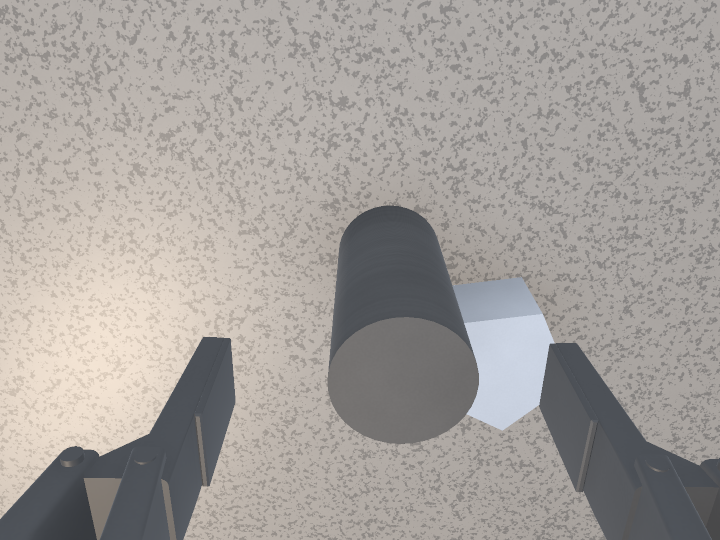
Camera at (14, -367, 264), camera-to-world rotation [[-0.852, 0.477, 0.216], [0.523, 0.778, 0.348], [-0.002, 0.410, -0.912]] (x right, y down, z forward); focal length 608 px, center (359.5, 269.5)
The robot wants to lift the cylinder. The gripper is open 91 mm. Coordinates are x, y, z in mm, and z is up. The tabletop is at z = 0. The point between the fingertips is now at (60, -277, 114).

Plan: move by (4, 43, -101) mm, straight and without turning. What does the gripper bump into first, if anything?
The pentagonal solid steel block

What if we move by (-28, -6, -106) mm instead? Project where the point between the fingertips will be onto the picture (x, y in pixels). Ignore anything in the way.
(427, 198)

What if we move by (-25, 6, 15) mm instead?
(484, 378)

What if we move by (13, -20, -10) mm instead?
(316, 325)

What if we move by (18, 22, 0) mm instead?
(374, 450)

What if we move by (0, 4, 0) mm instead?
(395, 381)

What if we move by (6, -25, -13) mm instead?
(328, 298)

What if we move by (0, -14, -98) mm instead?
(362, 221)
